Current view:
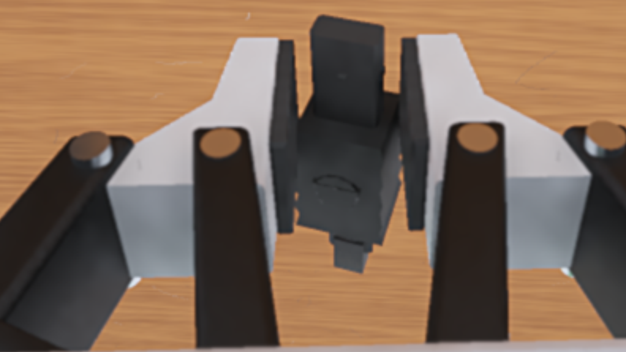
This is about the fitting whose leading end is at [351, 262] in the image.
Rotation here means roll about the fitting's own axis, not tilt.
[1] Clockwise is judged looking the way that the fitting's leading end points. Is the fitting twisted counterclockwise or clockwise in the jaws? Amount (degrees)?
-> clockwise, 17.6 degrees
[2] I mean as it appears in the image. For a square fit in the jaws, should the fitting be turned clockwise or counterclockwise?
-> counterclockwise
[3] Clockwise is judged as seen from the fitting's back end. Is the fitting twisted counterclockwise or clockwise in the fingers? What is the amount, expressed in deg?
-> clockwise, 17.6 degrees
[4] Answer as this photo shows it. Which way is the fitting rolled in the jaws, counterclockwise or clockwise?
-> clockwise
